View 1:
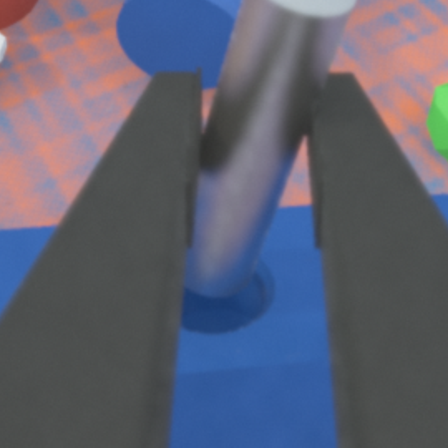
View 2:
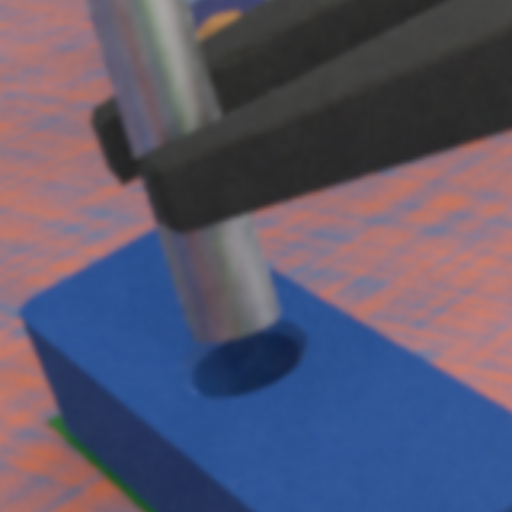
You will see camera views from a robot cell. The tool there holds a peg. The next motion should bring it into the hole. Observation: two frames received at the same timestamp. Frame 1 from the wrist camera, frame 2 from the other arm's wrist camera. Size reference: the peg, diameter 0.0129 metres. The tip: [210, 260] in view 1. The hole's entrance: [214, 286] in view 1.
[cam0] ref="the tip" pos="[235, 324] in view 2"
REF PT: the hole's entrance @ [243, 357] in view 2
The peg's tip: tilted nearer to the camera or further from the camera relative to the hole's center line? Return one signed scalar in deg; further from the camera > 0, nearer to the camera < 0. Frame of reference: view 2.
-15
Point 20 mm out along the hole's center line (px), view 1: [211, 179]
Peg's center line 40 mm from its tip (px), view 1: [282, 47]
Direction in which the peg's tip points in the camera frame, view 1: [-0.24, 0.81, 0.53]
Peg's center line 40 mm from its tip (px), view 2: [150, 47]
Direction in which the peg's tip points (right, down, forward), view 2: [0.30, 0.93, 0.19]
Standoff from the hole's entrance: 5.5 mm
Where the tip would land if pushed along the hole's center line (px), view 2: [247, 357]
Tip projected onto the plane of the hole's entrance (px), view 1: [211, 288]
